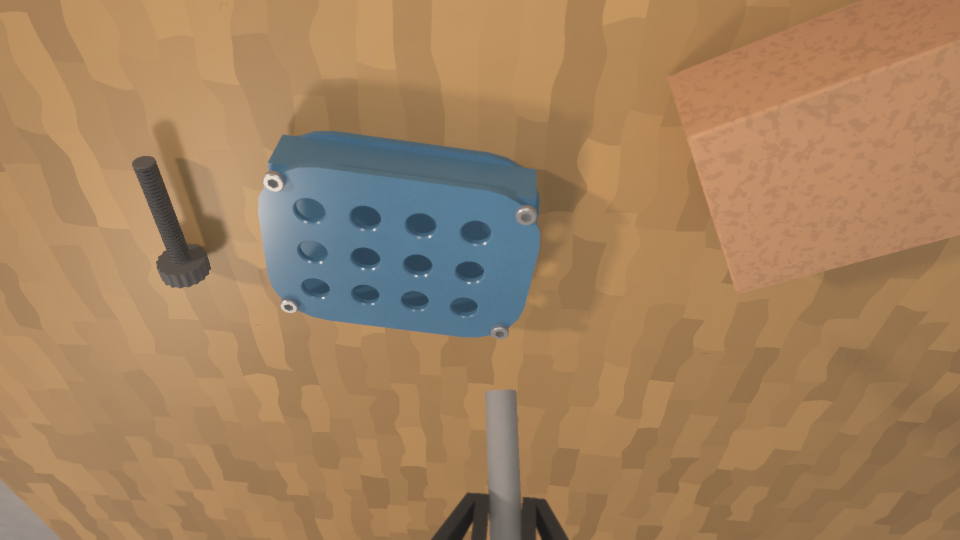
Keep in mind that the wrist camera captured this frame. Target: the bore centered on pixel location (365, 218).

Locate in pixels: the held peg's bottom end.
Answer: (500, 390)
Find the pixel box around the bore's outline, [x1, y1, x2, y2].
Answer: [350, 206, 380, 230]
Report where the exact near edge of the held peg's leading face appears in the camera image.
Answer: (504, 389)
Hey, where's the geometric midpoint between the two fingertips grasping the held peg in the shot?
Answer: (505, 503)
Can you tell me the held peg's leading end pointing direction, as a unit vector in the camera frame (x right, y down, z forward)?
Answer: [-0.03, -0.97, 0.24]
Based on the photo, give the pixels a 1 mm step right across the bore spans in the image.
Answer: 3.9
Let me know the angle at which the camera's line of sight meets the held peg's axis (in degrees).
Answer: 87°
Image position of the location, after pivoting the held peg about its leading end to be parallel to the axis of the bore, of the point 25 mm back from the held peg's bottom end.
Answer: (495, 516)
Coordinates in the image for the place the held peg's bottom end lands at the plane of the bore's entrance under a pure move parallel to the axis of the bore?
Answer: (507, 215)
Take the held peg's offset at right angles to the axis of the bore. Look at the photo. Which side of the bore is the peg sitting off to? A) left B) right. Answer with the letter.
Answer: B
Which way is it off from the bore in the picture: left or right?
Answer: Right
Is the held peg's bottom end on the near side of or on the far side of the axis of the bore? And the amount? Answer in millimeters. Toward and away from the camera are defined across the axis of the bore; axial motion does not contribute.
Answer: near side, 9.4 mm
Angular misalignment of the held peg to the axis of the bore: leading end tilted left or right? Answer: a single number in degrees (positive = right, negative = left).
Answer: -10
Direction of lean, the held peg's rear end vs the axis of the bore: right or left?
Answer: right
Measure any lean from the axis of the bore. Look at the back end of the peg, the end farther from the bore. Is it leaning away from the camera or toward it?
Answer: Away
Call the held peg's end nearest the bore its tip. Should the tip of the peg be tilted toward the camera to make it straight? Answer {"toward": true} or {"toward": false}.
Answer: {"toward": false}
